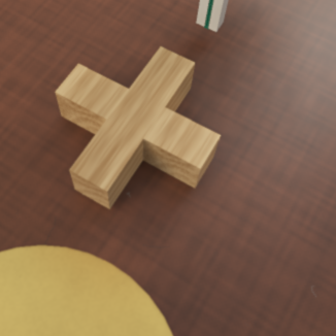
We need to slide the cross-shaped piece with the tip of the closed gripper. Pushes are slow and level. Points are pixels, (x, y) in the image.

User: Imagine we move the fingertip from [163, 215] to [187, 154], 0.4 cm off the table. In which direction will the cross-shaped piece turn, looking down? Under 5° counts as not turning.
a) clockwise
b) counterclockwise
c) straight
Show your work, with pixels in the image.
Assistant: In the image, it goes mostly up.
The center of mass is at [136, 125]. Projected to the push's height, it's at [136, 132].
The push's line passes right of the center of mass.
Pushing up, right of the center of mass, turns it counterclockwise.
Answer: b
